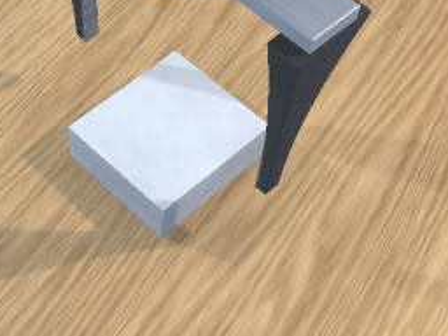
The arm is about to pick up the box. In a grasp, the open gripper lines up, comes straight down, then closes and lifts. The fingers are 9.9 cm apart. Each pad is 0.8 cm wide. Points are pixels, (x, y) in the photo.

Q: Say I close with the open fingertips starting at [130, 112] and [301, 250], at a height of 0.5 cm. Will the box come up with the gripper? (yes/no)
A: no
